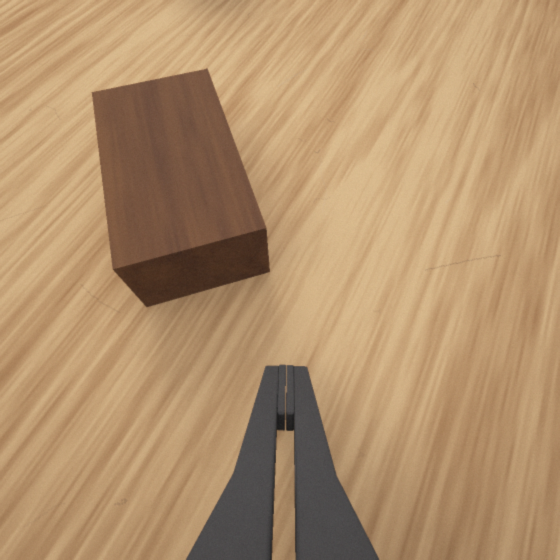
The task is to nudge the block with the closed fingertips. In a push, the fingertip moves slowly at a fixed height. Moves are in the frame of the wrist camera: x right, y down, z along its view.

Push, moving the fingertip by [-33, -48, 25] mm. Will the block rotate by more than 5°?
No.
